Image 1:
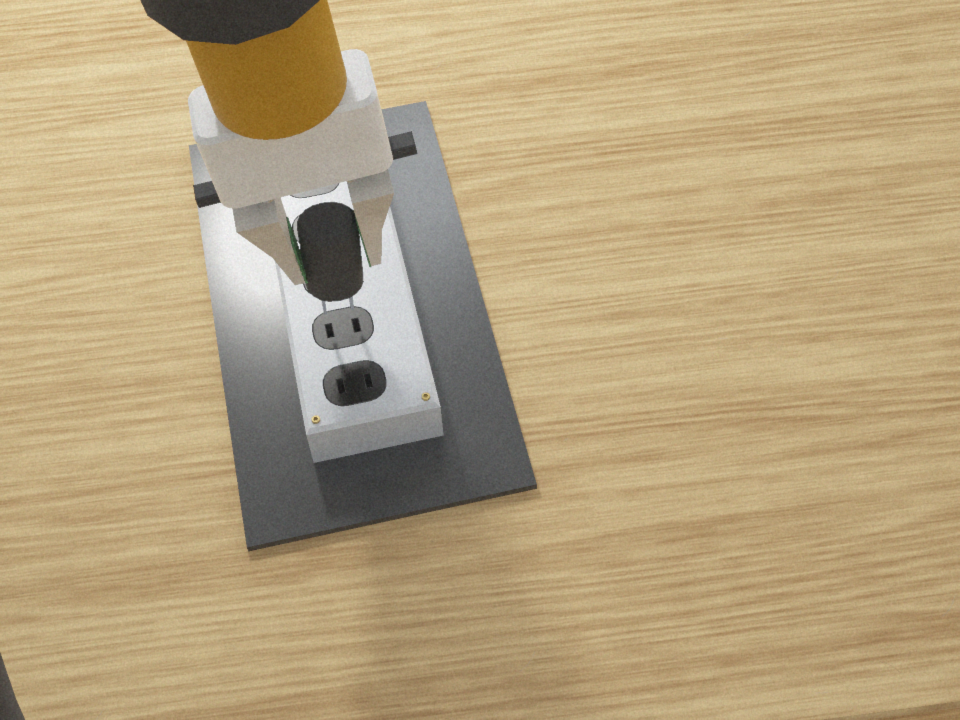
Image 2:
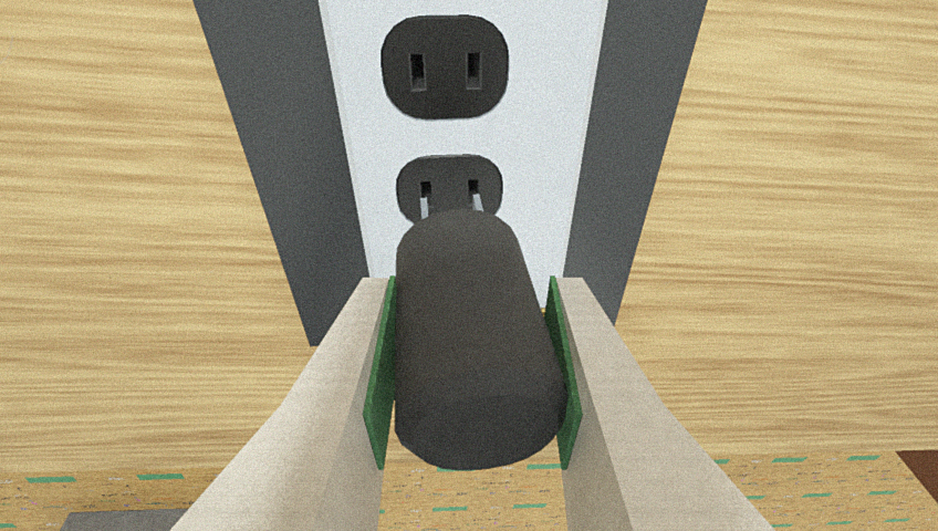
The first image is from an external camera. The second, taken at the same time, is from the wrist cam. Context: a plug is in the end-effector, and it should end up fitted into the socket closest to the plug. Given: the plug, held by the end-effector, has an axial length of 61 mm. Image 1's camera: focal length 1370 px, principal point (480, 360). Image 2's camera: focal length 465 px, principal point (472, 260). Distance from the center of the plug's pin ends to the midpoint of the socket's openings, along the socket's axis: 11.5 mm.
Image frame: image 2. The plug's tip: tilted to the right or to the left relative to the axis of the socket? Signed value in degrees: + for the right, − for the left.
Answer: -3
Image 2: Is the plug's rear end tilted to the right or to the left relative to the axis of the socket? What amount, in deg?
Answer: 3° right
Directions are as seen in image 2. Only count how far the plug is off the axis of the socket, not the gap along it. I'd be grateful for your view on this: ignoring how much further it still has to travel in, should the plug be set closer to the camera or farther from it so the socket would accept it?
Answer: farther
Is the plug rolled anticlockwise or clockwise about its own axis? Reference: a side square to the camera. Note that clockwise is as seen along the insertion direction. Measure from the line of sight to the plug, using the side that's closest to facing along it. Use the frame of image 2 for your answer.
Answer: Clockwise
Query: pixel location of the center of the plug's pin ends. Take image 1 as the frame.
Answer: (338, 307)
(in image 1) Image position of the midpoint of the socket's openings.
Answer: (342, 327)
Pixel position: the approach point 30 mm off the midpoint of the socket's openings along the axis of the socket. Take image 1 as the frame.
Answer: (335, 288)
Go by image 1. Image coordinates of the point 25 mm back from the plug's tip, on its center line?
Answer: (333, 273)
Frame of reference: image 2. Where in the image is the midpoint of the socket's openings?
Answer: (450, 193)
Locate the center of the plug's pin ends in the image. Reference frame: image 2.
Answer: (450, 206)
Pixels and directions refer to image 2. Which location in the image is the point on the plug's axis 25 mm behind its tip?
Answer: (460, 272)
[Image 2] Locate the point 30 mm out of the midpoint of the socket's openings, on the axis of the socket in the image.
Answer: (455, 265)
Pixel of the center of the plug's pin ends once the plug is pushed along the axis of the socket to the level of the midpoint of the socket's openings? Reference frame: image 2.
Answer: (448, 182)
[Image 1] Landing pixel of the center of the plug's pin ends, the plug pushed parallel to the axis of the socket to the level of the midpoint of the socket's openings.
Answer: (340, 322)
